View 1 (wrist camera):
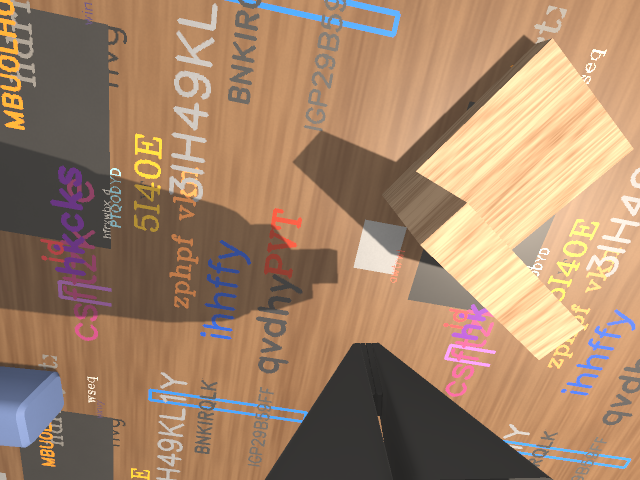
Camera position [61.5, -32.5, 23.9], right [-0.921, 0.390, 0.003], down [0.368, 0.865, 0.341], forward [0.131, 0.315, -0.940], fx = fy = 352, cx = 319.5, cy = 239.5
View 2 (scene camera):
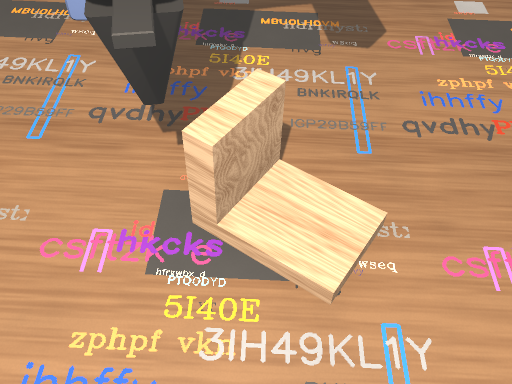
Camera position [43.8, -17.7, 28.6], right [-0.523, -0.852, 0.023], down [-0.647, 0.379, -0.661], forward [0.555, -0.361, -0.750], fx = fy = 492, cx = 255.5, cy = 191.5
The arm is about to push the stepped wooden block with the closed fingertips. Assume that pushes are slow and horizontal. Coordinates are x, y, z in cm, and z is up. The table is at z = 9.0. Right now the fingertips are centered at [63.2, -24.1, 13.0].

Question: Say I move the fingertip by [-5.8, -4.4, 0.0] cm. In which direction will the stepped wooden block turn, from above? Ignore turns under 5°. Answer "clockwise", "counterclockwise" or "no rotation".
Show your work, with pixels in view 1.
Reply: The push goes from [365, 352] to [490, 184].
In view 1, it goes mostly up.
The center of mass is at [486, 210]. Projected to the push's height, it's at [513, 225].
The push's line passes left of the center of mass.
Pushing up, left of the center of mass, turns it clockwise.
Answer: clockwise

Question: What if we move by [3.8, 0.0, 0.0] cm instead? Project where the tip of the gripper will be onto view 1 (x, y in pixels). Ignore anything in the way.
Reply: [273, 384]

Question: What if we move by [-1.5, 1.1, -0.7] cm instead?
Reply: [409, 349]

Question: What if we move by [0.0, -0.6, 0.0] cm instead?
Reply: [359, 339]
